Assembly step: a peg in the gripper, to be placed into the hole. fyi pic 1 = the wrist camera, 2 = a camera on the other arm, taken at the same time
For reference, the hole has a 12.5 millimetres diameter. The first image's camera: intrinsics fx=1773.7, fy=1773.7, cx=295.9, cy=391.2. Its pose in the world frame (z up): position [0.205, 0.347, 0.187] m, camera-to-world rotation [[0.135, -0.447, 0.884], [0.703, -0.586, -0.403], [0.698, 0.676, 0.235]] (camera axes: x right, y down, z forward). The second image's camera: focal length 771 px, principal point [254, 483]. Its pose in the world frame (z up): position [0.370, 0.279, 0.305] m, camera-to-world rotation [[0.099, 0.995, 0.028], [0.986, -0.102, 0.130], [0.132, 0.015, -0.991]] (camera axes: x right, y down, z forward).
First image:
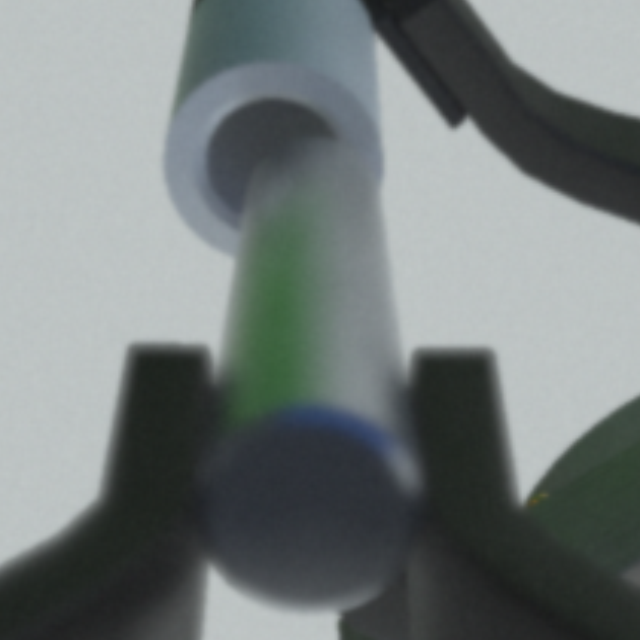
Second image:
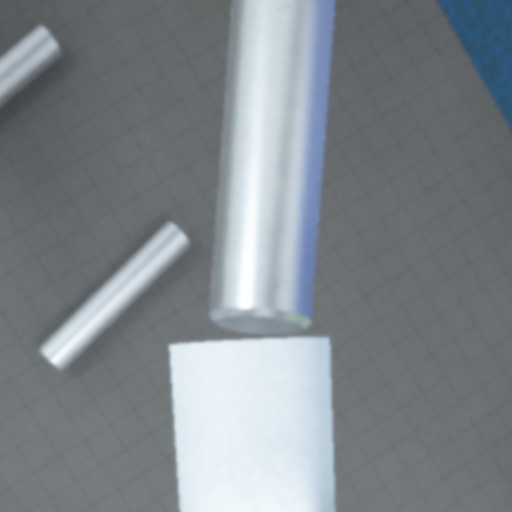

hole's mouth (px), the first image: [273, 166]
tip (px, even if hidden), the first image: [313, 202]
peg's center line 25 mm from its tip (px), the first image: [312, 279]
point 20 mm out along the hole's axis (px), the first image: [267, 268]
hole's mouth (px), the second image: [249, 341]
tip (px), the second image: [259, 325]
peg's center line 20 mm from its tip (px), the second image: [271, 157]
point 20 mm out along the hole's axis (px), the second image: [241, 172]
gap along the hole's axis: 1.7 mm
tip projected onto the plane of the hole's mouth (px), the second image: [260, 340]
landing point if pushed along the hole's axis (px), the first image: [313, 194]
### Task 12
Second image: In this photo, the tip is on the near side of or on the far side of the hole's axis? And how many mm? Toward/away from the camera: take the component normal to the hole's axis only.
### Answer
4.3 mm to the near side
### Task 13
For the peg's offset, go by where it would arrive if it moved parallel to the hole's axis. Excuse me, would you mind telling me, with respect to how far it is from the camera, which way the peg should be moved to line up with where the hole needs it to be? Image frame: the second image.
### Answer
Farther from the camera
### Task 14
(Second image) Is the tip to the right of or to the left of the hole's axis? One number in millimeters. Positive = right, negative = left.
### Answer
+1.3
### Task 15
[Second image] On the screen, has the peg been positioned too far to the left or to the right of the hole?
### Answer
It has been positioned too far to the right.
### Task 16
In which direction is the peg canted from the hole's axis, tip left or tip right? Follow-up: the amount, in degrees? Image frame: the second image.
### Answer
7° left
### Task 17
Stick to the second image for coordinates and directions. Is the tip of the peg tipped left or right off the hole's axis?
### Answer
left
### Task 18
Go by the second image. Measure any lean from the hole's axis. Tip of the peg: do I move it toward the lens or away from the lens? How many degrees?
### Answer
Away from the lens, 9°
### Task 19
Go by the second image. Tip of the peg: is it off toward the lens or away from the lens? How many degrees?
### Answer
Toward the lens, 9°
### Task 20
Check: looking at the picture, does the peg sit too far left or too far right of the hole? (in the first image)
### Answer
Too far right
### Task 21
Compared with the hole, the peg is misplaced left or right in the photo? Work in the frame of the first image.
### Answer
Right
